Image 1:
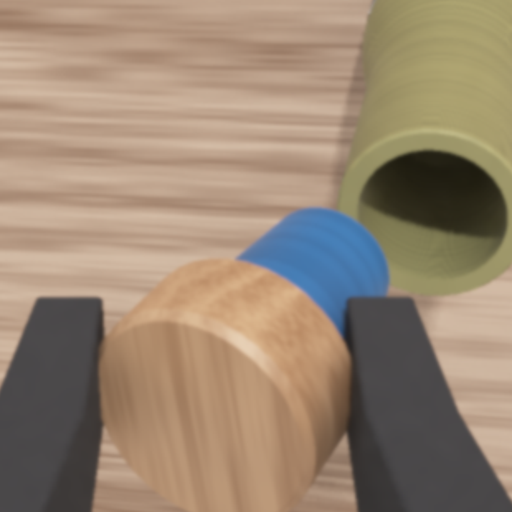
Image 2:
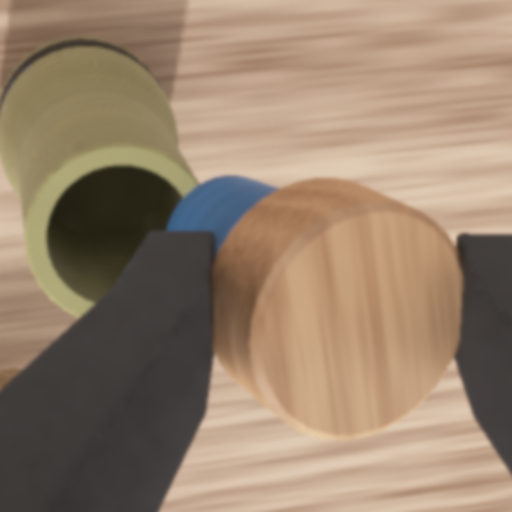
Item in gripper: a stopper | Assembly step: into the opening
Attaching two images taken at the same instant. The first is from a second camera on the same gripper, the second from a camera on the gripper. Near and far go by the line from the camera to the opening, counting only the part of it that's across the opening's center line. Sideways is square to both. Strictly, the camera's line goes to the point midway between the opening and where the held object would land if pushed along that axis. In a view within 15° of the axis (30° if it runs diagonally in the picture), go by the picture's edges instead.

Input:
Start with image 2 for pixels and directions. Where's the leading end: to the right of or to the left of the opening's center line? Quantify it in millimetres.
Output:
13.4 mm right
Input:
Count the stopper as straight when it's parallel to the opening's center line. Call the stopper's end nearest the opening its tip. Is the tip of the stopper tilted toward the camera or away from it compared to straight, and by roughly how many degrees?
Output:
Toward the camera, 6°
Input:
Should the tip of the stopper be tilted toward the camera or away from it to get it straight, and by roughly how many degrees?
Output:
Away from the camera, 6°
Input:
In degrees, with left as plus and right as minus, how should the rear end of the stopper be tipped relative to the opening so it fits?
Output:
+14°
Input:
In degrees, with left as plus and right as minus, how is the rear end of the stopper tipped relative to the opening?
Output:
-14°
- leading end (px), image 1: (328, 266)
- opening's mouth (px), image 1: (431, 216)
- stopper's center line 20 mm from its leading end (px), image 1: (265, 341)
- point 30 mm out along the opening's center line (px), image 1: (417, 336)
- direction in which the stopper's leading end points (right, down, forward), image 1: [0.46, -0.38, 0.80]
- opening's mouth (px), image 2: (121, 237)
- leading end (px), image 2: (225, 238)
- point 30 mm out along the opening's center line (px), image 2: (143, 304)
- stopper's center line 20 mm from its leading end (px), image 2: (293, 280)
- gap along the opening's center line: 12.2 mm
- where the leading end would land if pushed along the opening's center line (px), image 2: (211, 215)
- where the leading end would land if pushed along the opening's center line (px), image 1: (339, 222)
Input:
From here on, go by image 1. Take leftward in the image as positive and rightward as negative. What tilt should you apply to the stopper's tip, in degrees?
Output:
16°
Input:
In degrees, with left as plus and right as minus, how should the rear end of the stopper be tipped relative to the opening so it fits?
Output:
-16°
